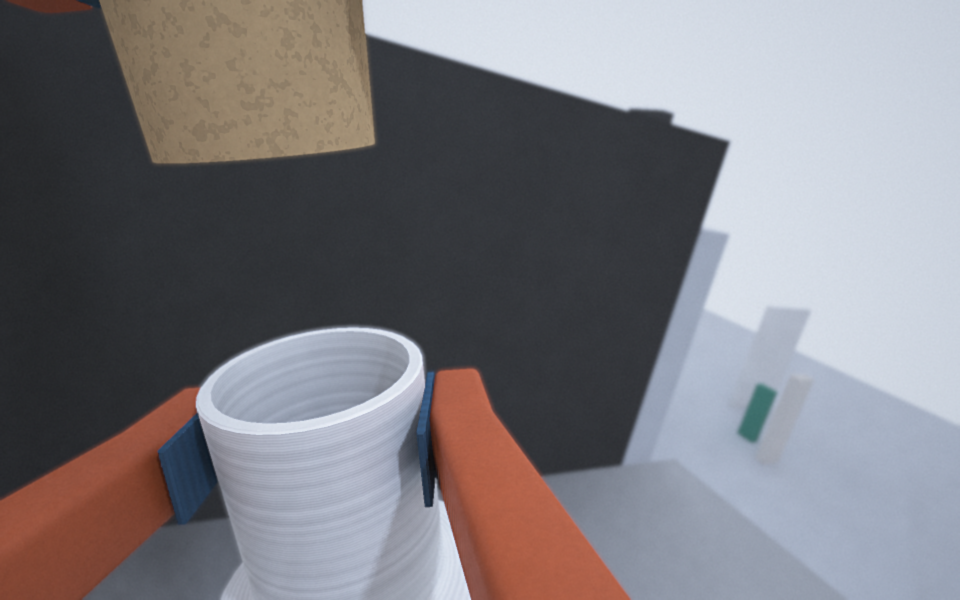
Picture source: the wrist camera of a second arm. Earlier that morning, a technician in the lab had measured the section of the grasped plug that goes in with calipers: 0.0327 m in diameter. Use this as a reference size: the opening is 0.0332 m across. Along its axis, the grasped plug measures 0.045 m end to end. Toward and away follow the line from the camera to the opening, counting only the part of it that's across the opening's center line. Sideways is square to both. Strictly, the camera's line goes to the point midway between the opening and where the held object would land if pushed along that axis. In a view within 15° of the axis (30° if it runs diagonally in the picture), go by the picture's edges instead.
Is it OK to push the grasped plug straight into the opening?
Yes. It's lined up and straight, so guide it straight in.
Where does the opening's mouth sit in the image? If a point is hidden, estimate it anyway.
(314, 369)
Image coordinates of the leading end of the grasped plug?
(270, 151)
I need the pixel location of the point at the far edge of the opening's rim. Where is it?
(307, 335)
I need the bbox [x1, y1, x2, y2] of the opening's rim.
[210, 331, 409, 423]
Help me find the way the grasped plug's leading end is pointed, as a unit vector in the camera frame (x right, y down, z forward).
[0.06, 0.93, 0.36]
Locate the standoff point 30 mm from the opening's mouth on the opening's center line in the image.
(280, 196)
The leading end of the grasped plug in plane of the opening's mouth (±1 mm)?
No
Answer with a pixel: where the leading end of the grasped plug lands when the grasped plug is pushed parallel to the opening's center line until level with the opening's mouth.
(314, 369)
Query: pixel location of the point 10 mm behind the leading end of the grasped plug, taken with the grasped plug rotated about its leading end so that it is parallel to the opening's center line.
(256, 78)
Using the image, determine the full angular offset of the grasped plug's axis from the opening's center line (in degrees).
0.0
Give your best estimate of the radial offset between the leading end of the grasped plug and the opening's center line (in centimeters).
0.01
